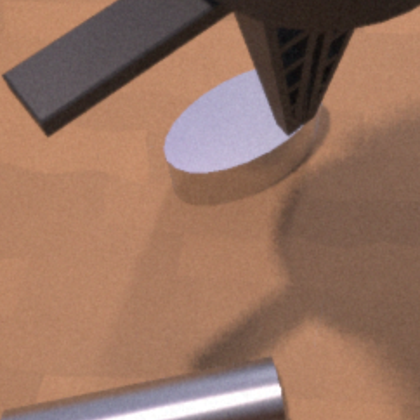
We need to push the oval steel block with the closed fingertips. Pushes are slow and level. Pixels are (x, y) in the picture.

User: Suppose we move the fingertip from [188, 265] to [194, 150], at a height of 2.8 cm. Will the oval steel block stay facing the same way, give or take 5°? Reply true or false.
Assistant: false
